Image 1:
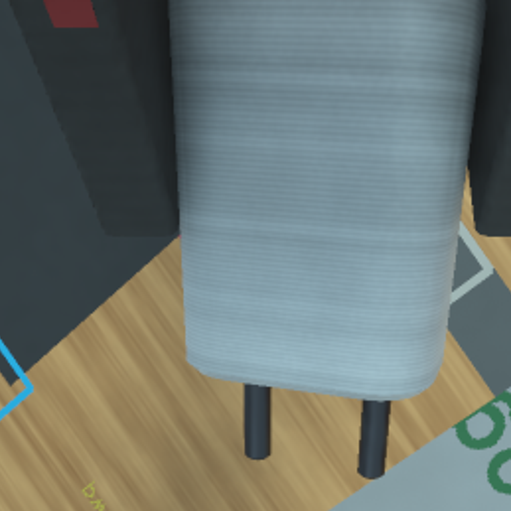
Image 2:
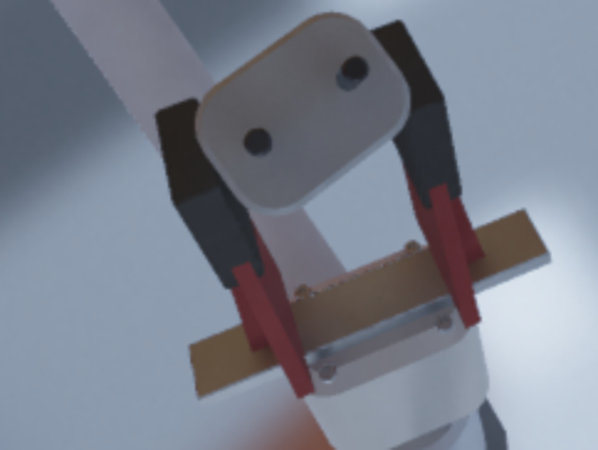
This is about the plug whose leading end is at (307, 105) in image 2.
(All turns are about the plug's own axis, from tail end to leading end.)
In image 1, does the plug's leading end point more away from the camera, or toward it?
away

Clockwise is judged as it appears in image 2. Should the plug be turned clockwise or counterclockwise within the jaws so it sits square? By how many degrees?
clockwise, 16 degrees

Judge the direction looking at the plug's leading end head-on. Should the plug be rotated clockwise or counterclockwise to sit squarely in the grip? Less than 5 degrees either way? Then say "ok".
clockwise

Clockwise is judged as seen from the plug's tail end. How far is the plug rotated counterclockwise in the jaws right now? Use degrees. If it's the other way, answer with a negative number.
-16
